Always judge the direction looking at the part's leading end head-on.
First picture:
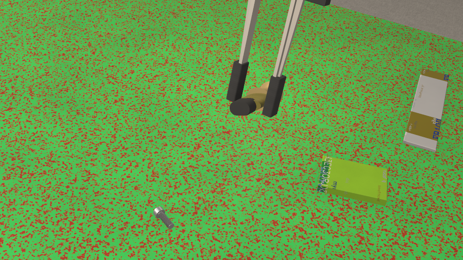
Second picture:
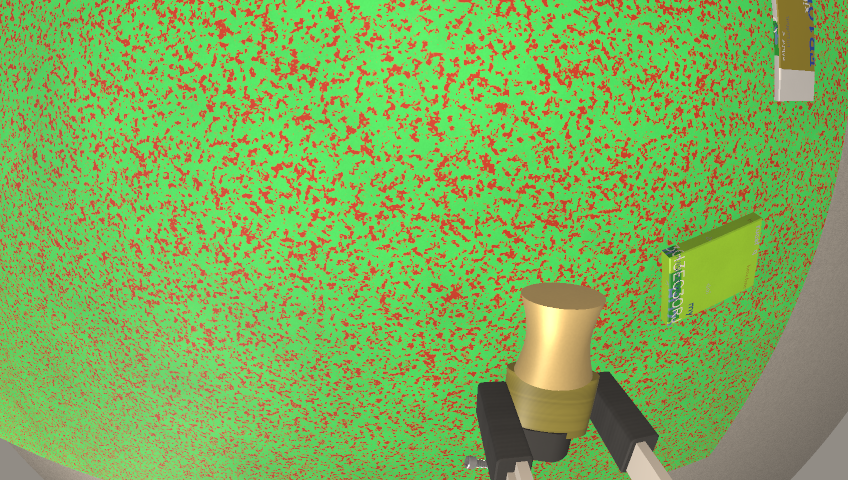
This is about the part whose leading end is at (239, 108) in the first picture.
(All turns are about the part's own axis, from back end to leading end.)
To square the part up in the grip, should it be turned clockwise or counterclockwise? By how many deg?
clockwise, 22 degrees
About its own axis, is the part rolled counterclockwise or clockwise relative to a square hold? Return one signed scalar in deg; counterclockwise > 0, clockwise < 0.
22
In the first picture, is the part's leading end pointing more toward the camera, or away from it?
toward
